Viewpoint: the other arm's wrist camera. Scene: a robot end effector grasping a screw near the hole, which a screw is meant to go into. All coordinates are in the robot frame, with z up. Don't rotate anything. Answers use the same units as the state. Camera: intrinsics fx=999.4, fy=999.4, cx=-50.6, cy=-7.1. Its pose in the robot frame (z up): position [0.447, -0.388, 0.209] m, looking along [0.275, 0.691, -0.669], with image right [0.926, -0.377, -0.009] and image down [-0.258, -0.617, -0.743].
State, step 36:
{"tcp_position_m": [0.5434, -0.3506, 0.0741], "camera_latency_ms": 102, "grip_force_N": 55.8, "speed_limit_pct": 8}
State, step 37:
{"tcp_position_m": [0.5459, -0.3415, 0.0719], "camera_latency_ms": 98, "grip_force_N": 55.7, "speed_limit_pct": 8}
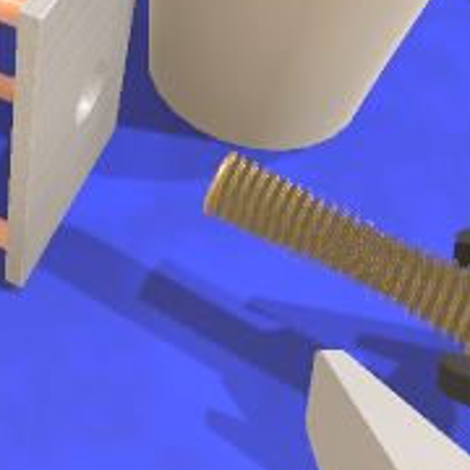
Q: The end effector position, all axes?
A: [0.5459, -0.3415, 0.0719]

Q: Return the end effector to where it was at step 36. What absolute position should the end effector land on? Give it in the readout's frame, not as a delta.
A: [0.5434, -0.3506, 0.0741]
